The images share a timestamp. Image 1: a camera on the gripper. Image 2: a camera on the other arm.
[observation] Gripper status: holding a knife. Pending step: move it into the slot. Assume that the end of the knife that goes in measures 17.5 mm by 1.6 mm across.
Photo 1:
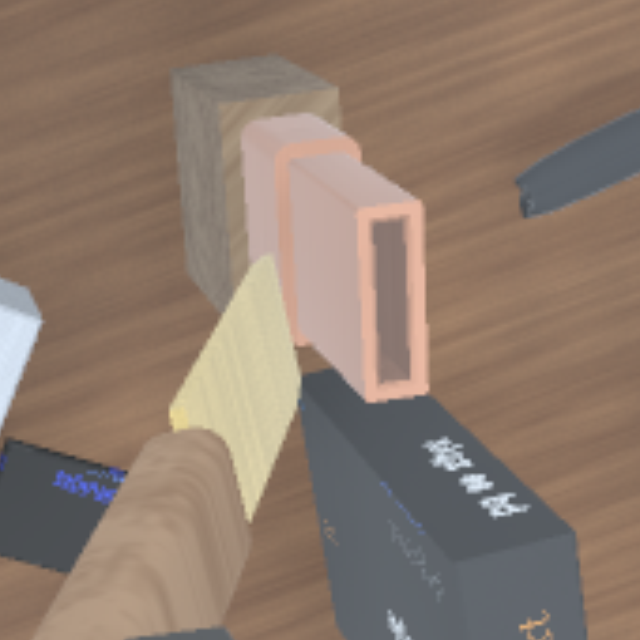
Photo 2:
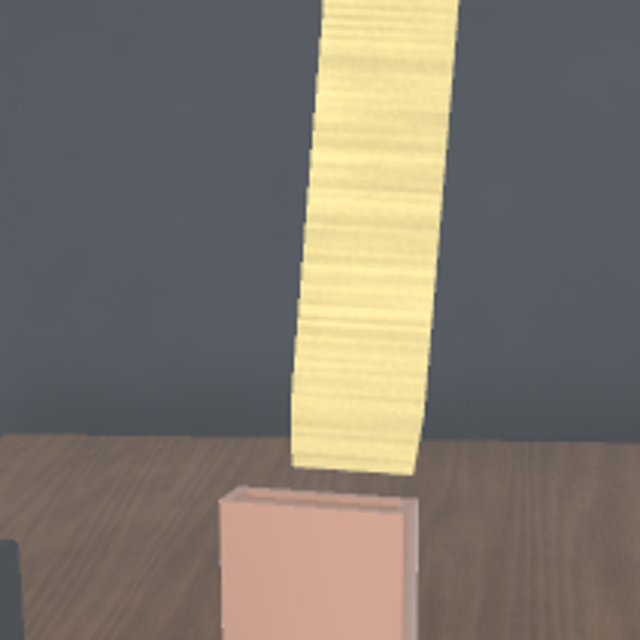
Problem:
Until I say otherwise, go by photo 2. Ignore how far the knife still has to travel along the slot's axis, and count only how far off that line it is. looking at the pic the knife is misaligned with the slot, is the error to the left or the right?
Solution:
to the right

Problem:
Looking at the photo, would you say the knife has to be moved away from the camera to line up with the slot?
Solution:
No

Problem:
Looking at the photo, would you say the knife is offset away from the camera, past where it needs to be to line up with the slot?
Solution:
Yes

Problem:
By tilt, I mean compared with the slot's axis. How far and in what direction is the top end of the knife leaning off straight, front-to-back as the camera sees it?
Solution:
19° away from the camera

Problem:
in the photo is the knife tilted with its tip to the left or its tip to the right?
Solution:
left
